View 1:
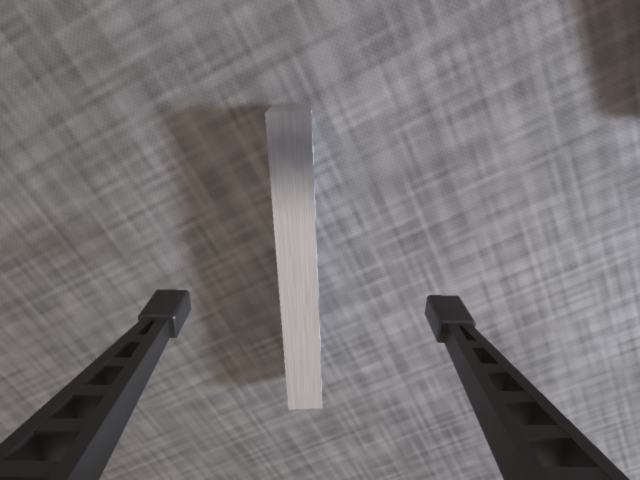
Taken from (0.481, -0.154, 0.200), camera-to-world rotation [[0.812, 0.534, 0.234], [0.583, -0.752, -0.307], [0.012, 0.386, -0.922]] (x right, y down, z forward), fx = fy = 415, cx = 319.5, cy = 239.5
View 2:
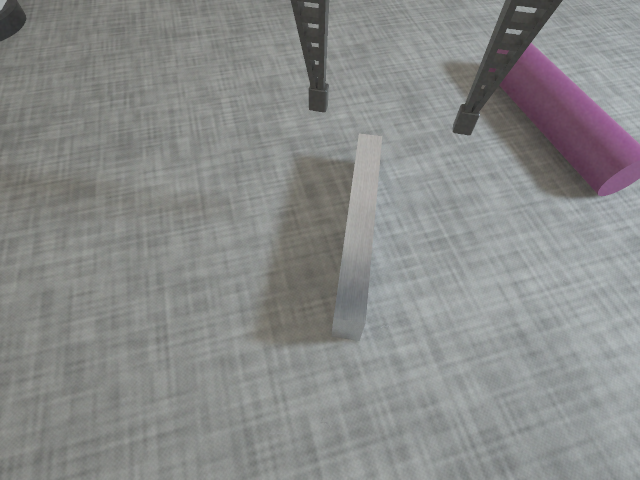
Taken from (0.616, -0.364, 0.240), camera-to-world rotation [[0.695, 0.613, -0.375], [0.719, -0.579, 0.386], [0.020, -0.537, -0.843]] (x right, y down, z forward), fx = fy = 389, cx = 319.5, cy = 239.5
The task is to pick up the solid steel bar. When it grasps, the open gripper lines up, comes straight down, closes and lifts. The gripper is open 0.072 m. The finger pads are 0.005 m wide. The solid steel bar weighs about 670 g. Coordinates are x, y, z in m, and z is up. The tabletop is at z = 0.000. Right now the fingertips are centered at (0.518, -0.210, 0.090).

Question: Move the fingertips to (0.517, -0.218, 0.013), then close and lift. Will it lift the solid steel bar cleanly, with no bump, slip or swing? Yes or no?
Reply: Yes
